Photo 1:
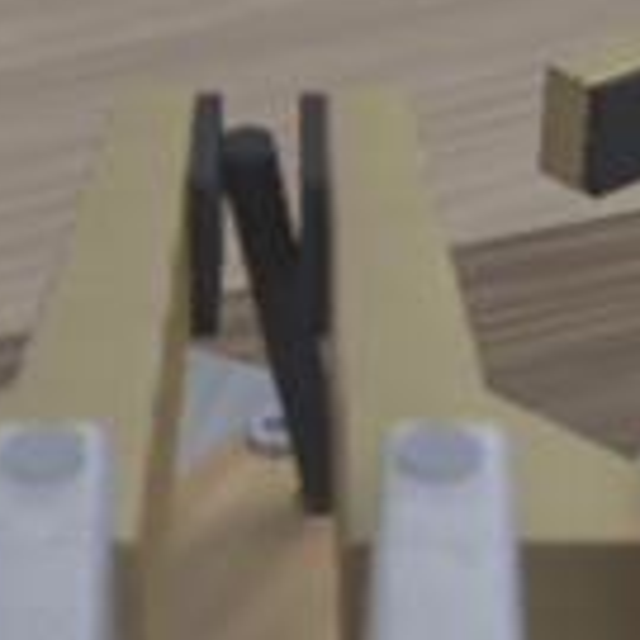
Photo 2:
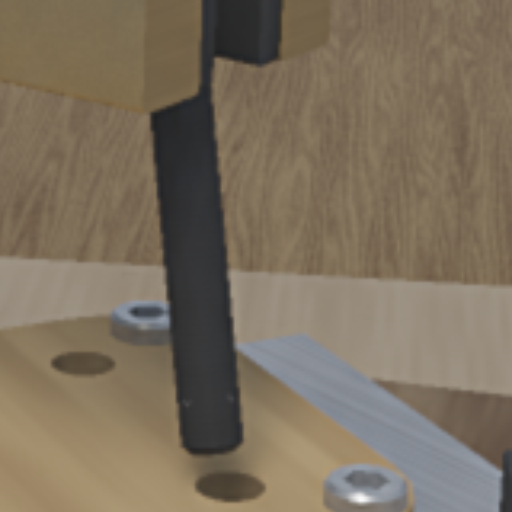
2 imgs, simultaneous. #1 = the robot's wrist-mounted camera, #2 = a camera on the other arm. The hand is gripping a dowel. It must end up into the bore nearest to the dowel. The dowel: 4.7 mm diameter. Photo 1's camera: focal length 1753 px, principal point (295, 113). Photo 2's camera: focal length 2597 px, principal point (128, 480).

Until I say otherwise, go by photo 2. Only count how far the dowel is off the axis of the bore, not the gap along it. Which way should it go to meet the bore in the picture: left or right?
Right
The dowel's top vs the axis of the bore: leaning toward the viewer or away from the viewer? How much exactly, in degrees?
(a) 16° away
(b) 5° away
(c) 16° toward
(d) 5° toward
a
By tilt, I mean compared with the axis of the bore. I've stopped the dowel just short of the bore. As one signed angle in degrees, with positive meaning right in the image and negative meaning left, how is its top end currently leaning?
-8°
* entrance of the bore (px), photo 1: (320, 499)
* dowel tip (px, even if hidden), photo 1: (325, 484)
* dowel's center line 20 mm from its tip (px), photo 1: (290, 336)
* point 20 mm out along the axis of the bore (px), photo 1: (321, 313)
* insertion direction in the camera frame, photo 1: [0.00, 0.91, 0.41]
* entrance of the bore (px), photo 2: (229, 486)
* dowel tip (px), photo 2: (213, 451)
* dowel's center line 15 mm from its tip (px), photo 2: (194, 251)
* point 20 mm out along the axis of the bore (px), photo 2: (241, 234)
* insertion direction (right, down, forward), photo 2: [-0.02, 0.90, 0.42]
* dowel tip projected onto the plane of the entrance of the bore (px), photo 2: (211, 484)
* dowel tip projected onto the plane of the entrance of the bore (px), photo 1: (325, 508)
